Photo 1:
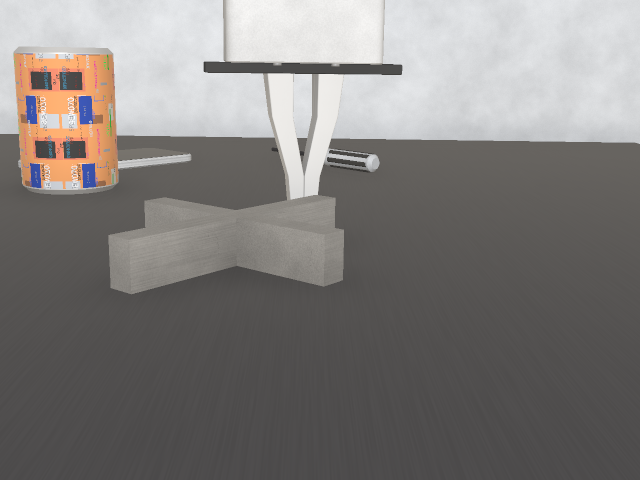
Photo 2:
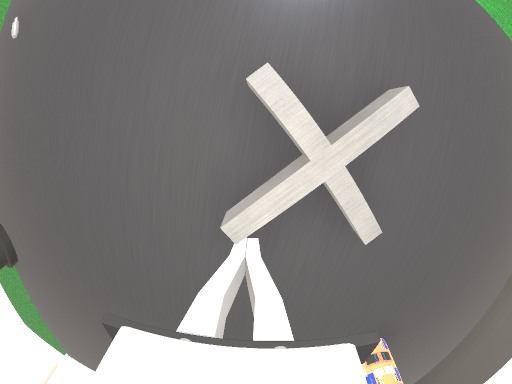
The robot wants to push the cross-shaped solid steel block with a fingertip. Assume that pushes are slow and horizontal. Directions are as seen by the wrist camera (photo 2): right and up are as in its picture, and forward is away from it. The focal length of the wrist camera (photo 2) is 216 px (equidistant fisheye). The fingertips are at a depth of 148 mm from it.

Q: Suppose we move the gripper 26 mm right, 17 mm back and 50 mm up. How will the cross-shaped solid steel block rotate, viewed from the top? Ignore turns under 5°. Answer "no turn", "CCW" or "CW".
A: CW

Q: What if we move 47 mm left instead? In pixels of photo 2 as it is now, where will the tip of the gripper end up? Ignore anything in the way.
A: (183, 244)

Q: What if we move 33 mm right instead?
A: (294, 246)

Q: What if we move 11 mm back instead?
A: (246, 251)

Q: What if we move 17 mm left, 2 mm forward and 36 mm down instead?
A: (225, 291)
